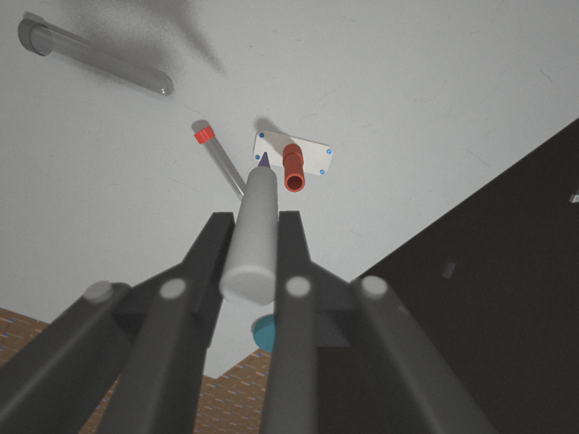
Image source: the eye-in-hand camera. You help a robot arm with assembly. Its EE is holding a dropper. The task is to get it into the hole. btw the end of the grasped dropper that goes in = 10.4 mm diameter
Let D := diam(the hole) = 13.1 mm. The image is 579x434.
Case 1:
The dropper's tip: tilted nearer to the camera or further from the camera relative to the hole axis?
Further
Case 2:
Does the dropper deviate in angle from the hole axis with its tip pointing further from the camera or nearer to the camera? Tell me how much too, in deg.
3° further
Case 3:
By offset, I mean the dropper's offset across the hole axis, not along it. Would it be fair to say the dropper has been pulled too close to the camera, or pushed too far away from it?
pulled
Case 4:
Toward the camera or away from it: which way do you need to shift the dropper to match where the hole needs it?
Away
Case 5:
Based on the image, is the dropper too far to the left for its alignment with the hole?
Yes
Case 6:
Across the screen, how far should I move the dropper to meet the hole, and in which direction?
22.6 mm to the right
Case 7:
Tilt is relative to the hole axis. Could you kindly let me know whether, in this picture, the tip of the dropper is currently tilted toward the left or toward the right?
The tip is tilted toward the left.
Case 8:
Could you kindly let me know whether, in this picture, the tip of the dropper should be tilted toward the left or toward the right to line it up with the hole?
The tip should be tilted toward the right.
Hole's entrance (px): (294, 183)
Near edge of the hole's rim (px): (295, 175)
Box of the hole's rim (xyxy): [287, 175, 302, 189]
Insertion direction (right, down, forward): [-0.01, -0.54, 0.84]
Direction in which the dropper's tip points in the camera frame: [-0.05, -0.50, 0.86]
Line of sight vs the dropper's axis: 16°
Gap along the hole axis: 28.8 mm
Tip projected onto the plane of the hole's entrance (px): (268, 141)
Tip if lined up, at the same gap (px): (296, 199)
